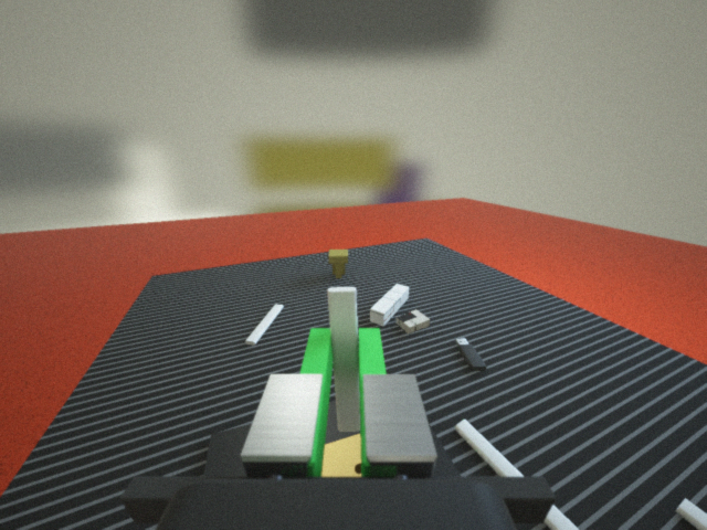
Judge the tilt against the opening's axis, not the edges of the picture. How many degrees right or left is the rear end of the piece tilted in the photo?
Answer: 3° left.

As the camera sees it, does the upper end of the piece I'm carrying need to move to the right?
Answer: Yes

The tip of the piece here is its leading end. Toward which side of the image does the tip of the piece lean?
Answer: Right

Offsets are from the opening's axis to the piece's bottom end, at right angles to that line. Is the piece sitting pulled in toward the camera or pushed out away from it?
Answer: Pulled in toward the camera, 4 mm.

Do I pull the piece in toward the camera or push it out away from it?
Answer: Push it out away from the camera, 4 mm.

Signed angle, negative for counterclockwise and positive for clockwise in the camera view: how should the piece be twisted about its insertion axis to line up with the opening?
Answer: -18°

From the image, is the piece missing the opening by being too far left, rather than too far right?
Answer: Yes

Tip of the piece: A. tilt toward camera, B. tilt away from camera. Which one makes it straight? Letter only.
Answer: B

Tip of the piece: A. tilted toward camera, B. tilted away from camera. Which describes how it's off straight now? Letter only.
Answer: A

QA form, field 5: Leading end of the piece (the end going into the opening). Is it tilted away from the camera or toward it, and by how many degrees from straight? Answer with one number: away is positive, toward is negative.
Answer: -6°
